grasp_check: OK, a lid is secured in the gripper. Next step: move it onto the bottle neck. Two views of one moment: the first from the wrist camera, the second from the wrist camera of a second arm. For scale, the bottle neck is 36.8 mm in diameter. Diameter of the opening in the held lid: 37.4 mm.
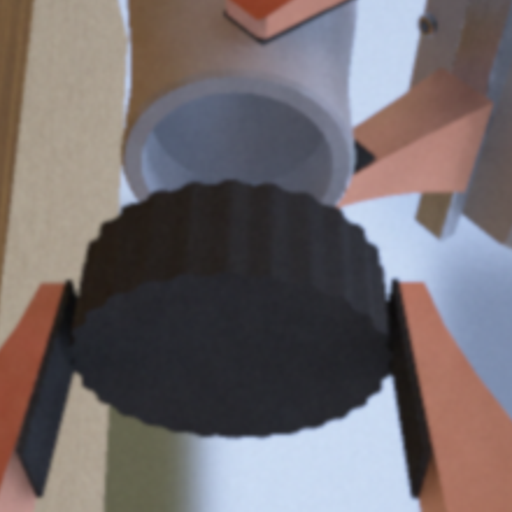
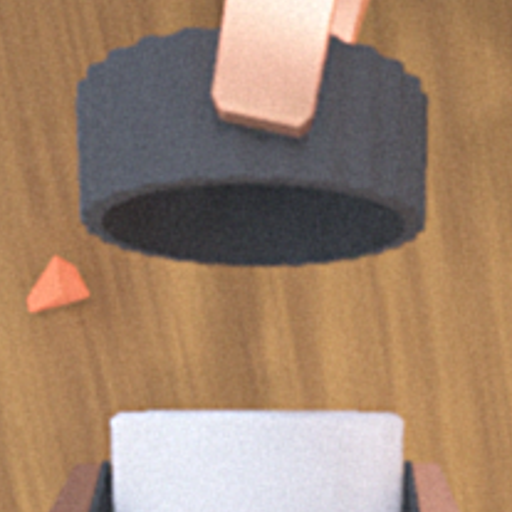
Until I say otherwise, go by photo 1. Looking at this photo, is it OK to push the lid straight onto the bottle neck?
Yes. It's lined up and straight, so guide it straight on.
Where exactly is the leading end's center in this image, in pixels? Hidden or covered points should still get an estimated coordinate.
(233, 288)
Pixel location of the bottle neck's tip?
(237, 172)
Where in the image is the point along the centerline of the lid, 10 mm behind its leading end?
(231, 347)
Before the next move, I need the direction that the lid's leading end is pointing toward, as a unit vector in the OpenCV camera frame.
[0.02, -0.85, 0.52]
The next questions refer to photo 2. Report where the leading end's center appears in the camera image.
(255, 231)
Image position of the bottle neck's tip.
(258, 414)
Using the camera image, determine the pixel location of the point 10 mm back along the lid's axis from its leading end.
(254, 146)
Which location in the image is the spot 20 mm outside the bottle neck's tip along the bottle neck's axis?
(257, 253)
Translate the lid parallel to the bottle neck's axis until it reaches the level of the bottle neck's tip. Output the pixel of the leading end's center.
(256, 414)
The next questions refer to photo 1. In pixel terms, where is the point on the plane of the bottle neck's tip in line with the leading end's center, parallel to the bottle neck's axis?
(237, 173)
